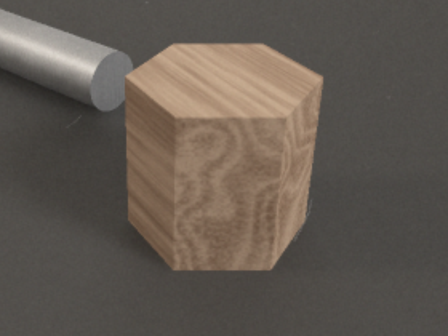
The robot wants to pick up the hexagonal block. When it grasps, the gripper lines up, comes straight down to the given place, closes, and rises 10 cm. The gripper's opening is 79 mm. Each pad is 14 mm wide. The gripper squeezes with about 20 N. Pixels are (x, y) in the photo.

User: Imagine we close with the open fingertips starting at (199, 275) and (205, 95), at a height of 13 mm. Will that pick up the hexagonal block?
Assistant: Yes.
